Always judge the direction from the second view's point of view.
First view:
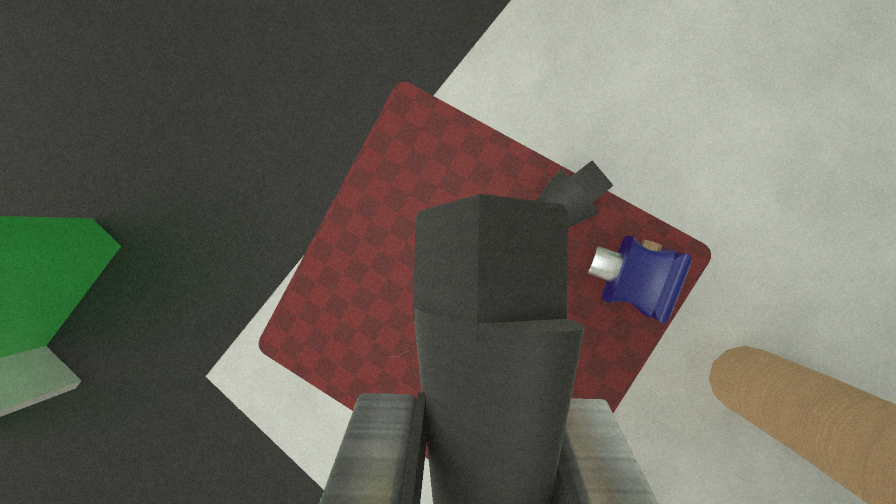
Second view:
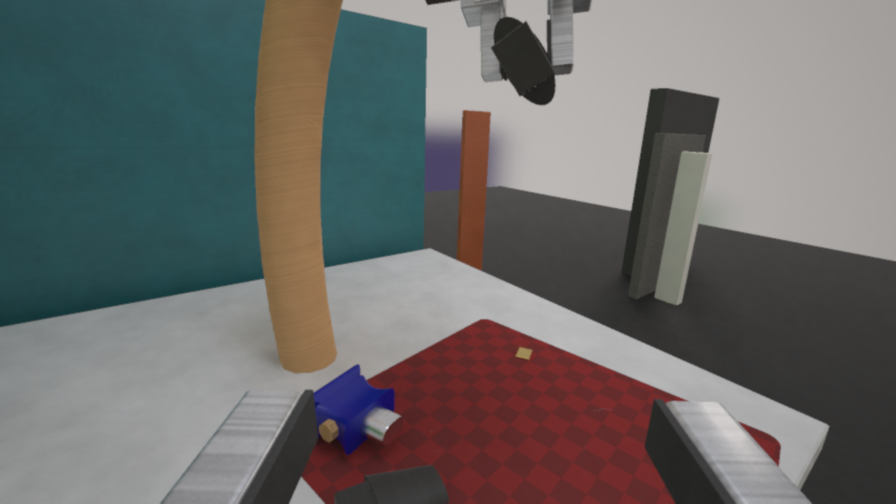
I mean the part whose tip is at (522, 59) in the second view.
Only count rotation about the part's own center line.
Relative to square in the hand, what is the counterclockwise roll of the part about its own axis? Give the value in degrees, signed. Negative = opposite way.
29.1
